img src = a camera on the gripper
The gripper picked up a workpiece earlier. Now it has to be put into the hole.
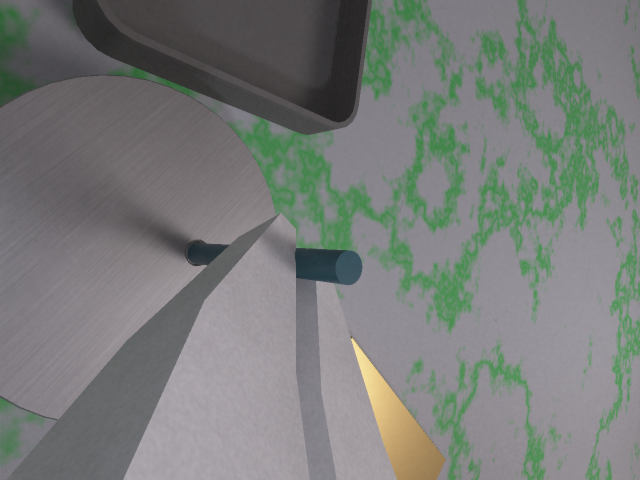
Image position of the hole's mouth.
(197, 252)
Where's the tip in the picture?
(197, 253)
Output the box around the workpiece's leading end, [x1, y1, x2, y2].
[187, 243, 207, 263]
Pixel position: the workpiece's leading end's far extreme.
(207, 254)
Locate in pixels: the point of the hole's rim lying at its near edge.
(186, 251)
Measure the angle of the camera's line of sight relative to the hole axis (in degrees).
28.0 degrees
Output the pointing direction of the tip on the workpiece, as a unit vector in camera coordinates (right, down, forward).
[-0.59, -0.01, 0.81]
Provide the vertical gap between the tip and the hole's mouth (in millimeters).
0.5 mm
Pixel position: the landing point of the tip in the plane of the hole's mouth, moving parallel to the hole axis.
(196, 253)
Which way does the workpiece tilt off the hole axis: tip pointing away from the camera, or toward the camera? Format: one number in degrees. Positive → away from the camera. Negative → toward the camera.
6.1
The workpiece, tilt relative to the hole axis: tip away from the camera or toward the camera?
away
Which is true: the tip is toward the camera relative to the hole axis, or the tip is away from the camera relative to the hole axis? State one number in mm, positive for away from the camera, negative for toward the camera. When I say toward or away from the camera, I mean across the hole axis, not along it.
-0.3
